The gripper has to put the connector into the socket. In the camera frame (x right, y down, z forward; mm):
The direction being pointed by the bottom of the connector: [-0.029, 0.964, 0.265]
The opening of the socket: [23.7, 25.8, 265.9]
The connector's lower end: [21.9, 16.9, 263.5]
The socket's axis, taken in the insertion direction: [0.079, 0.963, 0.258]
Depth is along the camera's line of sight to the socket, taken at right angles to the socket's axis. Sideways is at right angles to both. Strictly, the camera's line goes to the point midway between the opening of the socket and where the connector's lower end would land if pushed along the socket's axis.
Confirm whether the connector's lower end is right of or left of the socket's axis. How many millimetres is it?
left, 1.1 mm

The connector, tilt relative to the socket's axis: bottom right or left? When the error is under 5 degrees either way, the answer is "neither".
left

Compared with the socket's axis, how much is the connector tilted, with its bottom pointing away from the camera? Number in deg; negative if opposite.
0
